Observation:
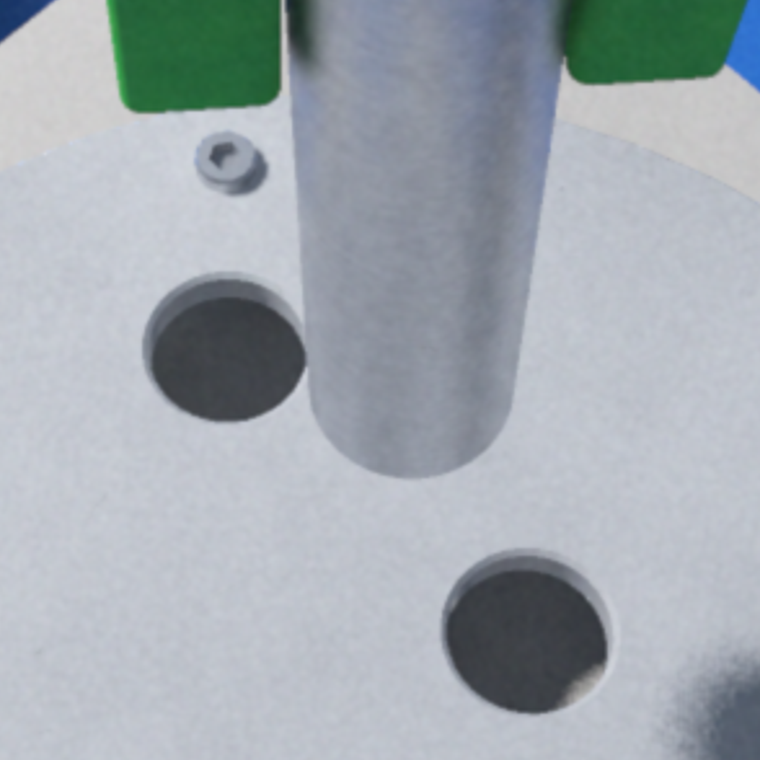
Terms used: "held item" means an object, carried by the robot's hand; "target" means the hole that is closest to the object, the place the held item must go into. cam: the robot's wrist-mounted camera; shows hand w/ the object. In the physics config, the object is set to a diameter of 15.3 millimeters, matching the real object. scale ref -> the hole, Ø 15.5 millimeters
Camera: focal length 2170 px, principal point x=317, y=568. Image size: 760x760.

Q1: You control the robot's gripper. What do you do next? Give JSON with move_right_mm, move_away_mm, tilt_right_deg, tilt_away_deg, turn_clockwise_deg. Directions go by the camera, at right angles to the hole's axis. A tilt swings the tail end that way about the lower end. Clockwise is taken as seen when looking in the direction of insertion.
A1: {"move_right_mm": 13.9, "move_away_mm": -1.3, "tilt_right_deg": 2, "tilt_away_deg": 1, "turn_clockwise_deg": 0}
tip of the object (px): x=411, y=384
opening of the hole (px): x=530, y=631
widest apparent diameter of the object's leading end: 206 px
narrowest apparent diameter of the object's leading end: 186 px
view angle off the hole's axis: 20°
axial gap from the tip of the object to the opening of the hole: 44 mm
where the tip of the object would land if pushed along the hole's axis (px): x=386, y=586
